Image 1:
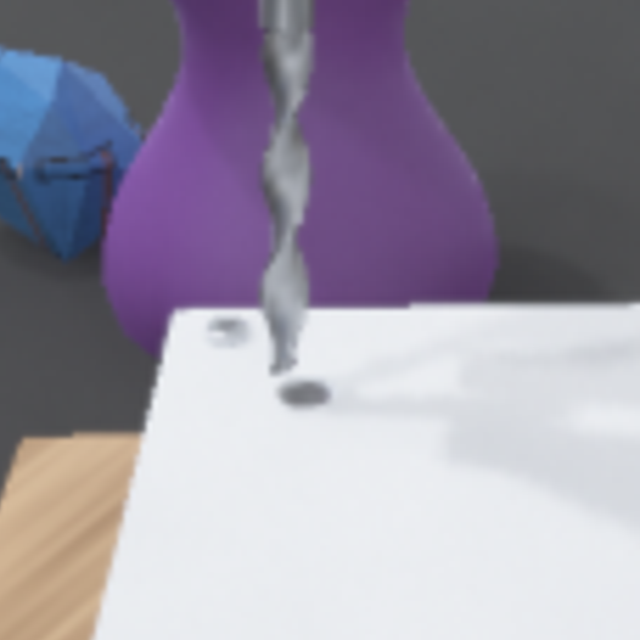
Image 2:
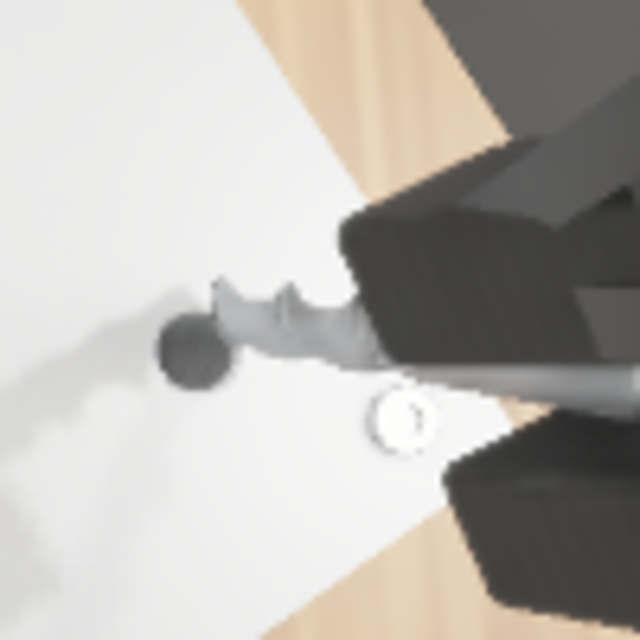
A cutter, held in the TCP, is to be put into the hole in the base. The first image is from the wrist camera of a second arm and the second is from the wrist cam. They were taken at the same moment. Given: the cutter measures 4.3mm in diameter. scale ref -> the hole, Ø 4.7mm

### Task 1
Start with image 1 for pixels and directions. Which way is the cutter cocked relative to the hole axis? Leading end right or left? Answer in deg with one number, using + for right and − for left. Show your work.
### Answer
Leading end at (283, 366)
30 mm back along its center line: (287, 33)
If it were straight, that would be at (270, 46)
The difference has a component of 17.4 px right
At about 12.06 px/mm, that's 17.4 / 12.06 = 1.4 mm
Its rear end leans asin(1.4 / 30) = 3° that way, so its leading end points left
So: -3

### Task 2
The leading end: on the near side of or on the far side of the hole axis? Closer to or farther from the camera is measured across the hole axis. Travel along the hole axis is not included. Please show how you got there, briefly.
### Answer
Image 1: leading end at (283, 366), hole at (305, 391)
Image 2: leading end at (227, 312), hole at (197, 350)
Let g be the gap along the axis, d the offset away from image 1's camera, and s the offset to the right in image 1
s ≈ -1.9 mm
In image 1 it looks 2.2 mm out along the axis: 0.87 g + 0.5 d = 2.2
In image 2 it looks -1.7 mm across the axis (down is positive): 0.9 d + 0.43 s = -1.7
Solving: g = 3.1 mm, d = -1.0 mm
So: Near side

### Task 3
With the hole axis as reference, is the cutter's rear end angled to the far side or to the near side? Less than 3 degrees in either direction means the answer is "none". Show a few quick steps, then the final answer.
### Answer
Leading end at (283, 366)
30 mm back along its center line: (287, 33)
If it were straight, that would be at (270, 46)
The difference has a component of 15.2 px to the far side
At about 4.17 px/mm, that's 15.2 / 4.17 = 3.6 mm
Its rear end leans asin(3.6 / 30) = 7° that way, so its leading end points to the near side
So: Far side

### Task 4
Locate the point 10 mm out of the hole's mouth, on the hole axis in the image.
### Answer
(302, 290)

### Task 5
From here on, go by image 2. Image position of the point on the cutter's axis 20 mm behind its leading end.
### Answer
(357, 330)

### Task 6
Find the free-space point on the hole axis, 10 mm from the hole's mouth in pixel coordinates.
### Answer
(249, 338)

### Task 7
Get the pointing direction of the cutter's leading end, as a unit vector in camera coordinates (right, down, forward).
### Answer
[-0.21, -0.09, 0.97]

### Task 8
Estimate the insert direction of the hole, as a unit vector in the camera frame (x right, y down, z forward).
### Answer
[-0.17, 0.04, 0.98]

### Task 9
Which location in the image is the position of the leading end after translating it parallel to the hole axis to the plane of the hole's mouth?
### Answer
(211, 316)

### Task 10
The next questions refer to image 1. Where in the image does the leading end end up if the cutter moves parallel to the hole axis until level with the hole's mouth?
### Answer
(284, 398)
